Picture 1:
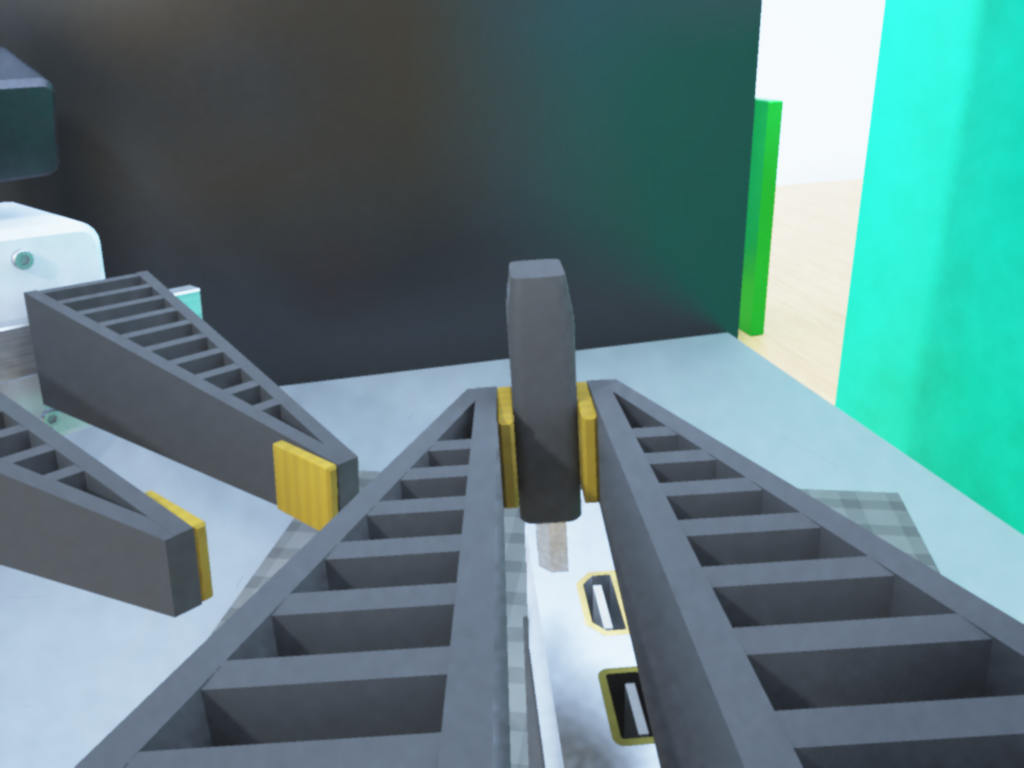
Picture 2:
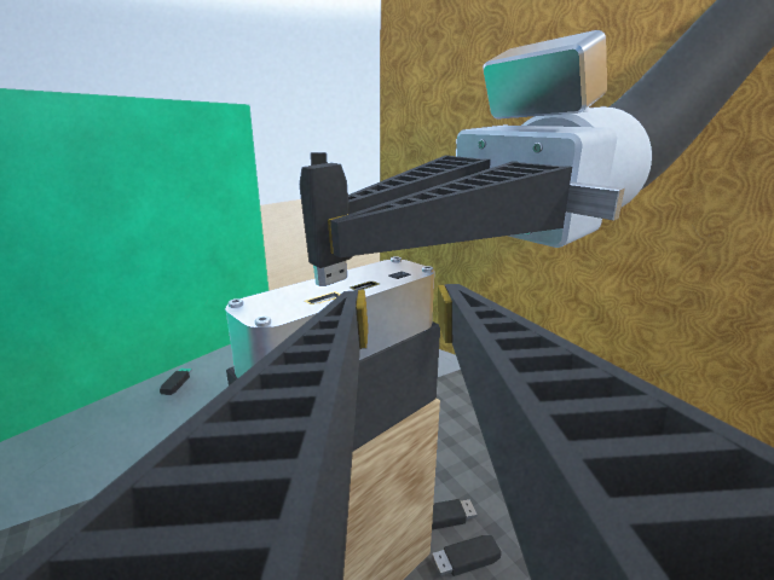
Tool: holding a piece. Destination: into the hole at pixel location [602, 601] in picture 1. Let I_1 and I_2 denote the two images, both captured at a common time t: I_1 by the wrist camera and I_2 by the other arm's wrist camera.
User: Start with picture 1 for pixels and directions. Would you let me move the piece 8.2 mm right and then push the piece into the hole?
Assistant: No. Tilt the piece's rear end 4 deg closer to the camera, pivoting on its bottom. Roll it 3 deg counterclockwise, as seen from its rear end. Then make that move, and push it straight in.
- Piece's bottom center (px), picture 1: [551, 550]
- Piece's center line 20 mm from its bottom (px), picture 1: [545, 434]
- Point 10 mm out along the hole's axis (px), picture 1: [602, 550]
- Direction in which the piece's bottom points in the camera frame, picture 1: [0.06, 0.95, 0.32]
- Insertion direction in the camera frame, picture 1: [0.04, 0.92, 0.39]
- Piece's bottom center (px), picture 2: [333, 281]
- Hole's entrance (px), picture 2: [324, 298]
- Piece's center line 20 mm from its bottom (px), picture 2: [328, 234]
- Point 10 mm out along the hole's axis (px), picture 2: [323, 276]
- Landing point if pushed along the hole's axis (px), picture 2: [334, 304]
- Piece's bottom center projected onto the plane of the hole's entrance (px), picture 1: [552, 602]
